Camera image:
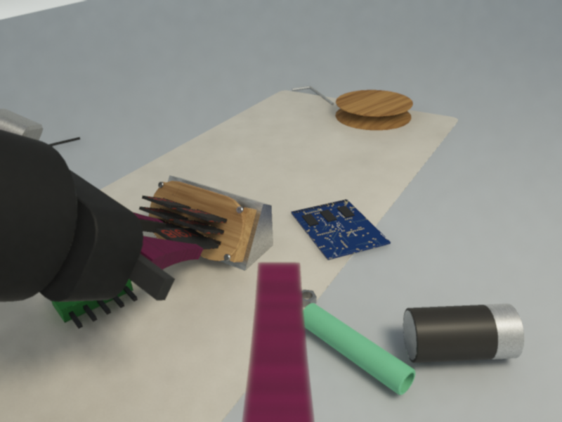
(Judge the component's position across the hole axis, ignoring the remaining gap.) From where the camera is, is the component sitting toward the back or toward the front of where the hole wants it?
front

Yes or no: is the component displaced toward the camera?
Yes

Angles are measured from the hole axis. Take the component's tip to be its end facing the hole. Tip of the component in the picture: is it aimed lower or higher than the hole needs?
higher

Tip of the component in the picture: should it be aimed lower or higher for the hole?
lower

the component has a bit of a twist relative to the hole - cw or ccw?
cw
